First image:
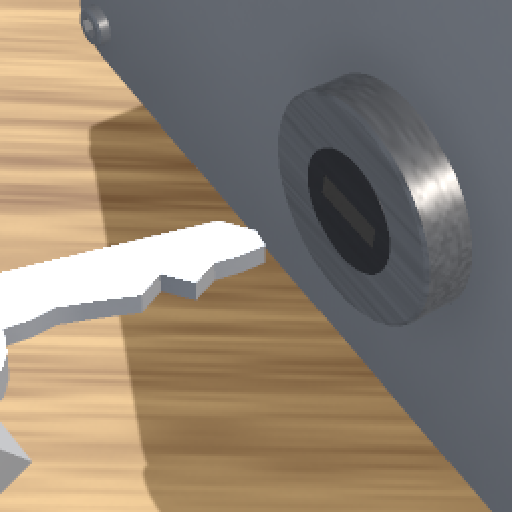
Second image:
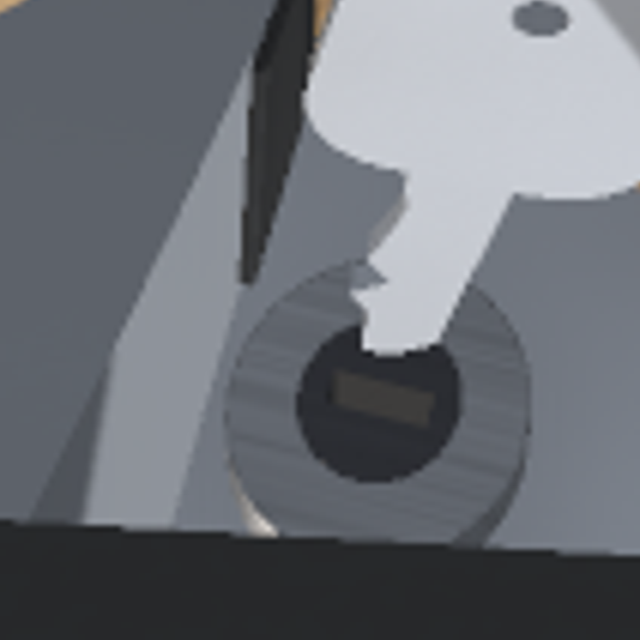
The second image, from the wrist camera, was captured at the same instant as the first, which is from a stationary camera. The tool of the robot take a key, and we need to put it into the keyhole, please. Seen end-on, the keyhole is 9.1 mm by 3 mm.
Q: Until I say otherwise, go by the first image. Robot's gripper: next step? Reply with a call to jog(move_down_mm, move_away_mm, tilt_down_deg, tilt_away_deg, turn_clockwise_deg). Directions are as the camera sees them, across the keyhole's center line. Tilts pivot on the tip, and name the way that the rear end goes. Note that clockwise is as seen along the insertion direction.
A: jog(0.5, 0.5, 11, -8, 11)
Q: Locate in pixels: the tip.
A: (260, 246)
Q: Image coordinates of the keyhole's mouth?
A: (348, 211)
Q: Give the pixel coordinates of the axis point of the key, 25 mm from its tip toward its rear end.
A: (21, 305)
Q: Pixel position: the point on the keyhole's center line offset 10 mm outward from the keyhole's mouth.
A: (269, 247)
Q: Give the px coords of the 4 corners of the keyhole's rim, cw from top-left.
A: (324, 173), (375, 229), (372, 248), (321, 192)
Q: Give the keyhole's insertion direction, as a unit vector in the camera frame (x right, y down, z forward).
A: [0.82, -0.33, 0.47]
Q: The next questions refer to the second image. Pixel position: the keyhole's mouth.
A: (379, 398)
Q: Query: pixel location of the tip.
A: (379, 338)
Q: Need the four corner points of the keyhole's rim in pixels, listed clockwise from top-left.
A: (335, 369), (435, 394), (425, 427), (324, 402)
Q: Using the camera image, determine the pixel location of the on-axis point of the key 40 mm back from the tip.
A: (505, 74)
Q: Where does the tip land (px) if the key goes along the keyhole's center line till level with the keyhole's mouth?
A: (378, 406)
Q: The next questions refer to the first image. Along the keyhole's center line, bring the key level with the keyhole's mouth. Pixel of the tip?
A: (348, 205)
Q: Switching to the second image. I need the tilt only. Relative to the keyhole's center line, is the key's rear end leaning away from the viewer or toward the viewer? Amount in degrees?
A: Toward, 4 deg
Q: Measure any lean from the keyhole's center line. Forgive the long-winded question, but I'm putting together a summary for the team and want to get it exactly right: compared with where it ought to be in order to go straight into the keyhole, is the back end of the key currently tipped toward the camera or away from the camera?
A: Toward
